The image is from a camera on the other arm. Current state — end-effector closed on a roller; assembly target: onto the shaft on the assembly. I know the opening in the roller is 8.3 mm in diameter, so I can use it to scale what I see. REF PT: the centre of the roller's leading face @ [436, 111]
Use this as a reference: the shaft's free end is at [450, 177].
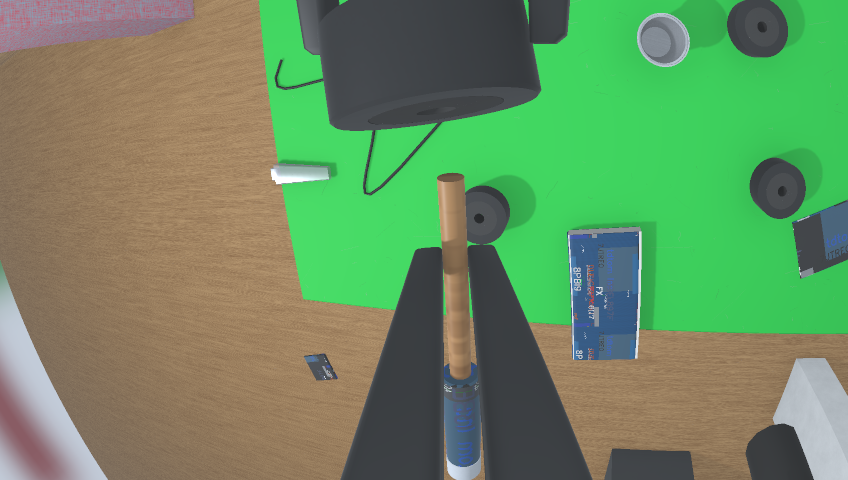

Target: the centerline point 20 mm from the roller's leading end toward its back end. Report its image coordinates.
[421, 21]
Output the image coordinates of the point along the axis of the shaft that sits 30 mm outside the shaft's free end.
[441, 44]
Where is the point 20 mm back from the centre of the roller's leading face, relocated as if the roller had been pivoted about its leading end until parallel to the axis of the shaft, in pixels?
[428, 15]
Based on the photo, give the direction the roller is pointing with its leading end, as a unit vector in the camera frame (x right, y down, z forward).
[0.16, 0.98, 0.13]
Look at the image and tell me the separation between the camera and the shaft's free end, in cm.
10.5 cm
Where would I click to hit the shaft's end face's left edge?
[436, 178]
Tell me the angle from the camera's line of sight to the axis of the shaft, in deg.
70°
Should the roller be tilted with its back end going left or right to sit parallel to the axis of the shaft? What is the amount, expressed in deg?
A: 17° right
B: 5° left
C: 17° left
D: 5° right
D
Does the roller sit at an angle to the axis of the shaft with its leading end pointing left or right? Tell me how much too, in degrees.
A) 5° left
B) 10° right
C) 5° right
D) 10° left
C
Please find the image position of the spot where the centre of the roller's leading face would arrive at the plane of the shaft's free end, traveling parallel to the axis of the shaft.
[441, 185]
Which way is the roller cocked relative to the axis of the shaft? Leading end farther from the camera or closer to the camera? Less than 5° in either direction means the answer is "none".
closer
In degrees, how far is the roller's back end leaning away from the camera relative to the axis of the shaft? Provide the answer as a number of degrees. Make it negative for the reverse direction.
19
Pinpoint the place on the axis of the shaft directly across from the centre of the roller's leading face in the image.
[446, 106]
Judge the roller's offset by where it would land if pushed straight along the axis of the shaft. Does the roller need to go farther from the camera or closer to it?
Farther from the camera, by 4.8 mm.
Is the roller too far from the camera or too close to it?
Too close to the camera, by 4.8 mm.
